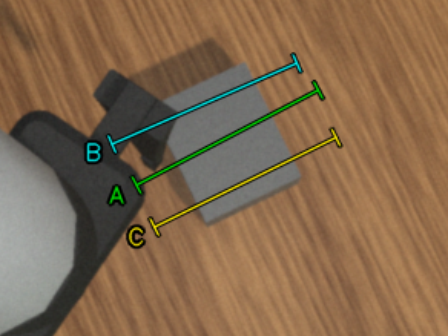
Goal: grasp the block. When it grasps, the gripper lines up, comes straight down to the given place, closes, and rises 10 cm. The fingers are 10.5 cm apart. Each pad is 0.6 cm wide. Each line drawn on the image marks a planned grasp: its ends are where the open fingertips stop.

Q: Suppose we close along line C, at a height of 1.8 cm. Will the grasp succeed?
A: Yes
